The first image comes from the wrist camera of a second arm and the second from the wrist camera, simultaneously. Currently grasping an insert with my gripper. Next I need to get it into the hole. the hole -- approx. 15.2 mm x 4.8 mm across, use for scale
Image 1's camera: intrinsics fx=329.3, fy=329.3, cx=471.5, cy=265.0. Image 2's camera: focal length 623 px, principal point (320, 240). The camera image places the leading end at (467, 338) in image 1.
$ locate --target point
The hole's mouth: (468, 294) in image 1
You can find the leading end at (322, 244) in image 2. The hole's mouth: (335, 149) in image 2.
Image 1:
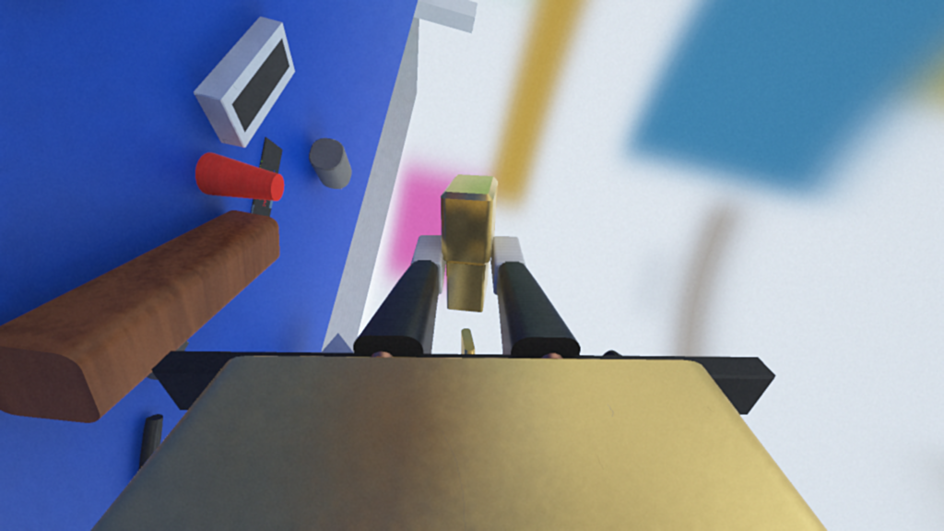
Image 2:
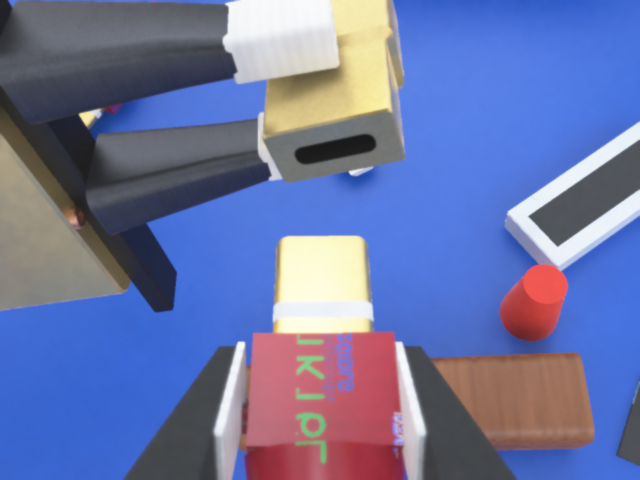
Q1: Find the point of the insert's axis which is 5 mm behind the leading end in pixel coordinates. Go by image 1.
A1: (467, 347)
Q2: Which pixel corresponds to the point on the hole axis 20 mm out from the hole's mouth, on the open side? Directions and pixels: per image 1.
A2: (467, 333)
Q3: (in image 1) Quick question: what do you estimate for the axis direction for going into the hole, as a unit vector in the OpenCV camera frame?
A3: [0.02, -0.88, -0.47]
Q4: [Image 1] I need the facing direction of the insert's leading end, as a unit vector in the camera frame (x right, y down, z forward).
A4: [0.01, -0.88, -0.48]
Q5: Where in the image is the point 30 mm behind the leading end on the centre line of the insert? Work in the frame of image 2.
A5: (324, 424)
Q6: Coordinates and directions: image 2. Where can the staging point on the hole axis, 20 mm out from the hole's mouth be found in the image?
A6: (336, 238)
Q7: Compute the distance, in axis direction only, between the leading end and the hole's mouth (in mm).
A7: 20.9 mm
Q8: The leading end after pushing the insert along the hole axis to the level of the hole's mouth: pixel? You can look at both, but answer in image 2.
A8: (321, 151)
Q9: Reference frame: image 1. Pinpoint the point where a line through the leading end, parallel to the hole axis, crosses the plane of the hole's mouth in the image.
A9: (468, 297)
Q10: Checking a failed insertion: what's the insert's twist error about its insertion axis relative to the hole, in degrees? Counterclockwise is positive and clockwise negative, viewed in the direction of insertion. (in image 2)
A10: -17°
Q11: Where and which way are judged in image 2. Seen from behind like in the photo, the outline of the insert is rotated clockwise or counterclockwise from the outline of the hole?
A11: clockwise
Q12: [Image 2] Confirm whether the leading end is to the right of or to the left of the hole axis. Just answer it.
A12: Left
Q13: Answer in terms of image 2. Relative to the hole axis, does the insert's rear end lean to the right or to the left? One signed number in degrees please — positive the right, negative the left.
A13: 1
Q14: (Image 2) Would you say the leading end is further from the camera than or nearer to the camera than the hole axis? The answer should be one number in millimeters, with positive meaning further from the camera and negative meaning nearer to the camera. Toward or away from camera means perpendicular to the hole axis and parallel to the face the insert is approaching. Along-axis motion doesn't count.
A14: 0.4
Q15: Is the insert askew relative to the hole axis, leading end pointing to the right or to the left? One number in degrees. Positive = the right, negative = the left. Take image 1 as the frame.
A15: -1
